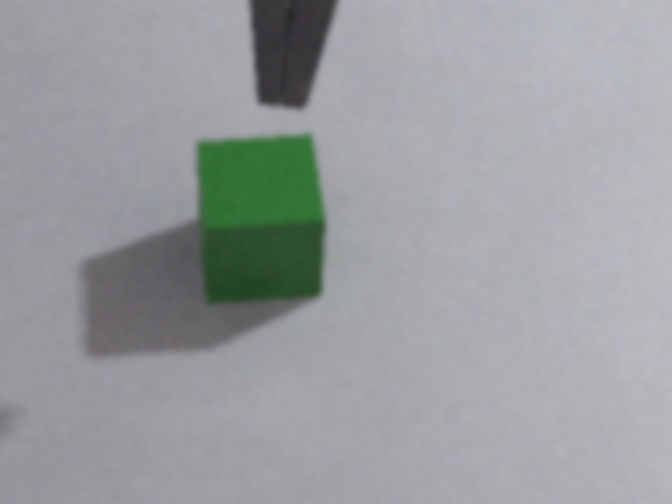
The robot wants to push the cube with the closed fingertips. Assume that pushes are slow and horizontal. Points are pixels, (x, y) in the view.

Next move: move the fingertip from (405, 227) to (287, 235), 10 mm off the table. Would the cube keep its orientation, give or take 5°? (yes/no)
yes
